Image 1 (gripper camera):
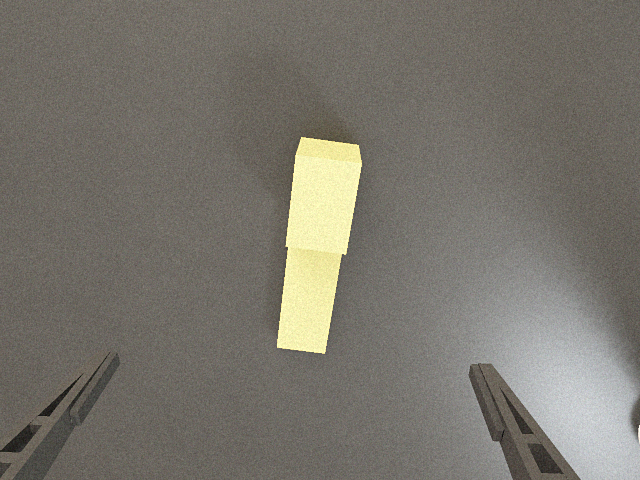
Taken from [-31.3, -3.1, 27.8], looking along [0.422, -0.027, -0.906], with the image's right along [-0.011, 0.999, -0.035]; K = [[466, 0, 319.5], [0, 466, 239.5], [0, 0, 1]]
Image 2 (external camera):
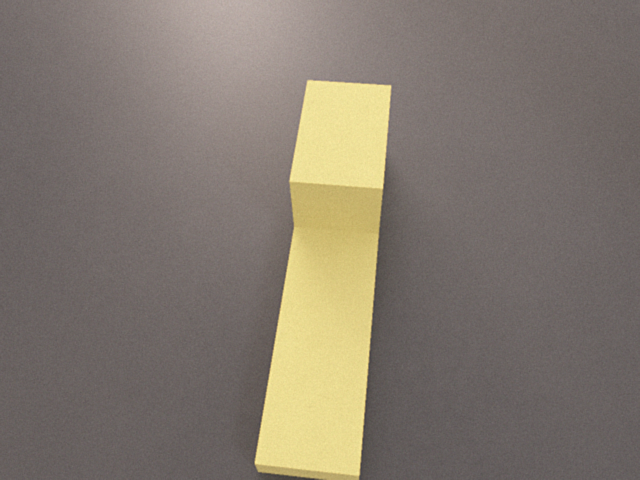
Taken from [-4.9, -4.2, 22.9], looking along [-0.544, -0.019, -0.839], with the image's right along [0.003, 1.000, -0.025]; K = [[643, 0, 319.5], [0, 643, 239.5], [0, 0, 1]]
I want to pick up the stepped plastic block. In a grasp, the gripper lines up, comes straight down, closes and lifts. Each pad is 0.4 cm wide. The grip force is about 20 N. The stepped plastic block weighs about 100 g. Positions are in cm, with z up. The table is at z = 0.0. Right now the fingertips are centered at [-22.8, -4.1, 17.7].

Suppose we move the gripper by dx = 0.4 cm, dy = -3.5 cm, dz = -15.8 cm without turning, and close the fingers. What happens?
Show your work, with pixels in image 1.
Open fingertips: [175, 187] and [338, 191]
Their height above the table: 1.9 cm
Way in: a finger hits the stepped plastic block at [341, 201].
Answer: A finger hits the stepped plastic block on the way in.

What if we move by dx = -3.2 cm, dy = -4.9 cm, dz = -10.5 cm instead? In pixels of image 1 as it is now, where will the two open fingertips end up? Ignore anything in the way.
[99, 148] and [309, 152]
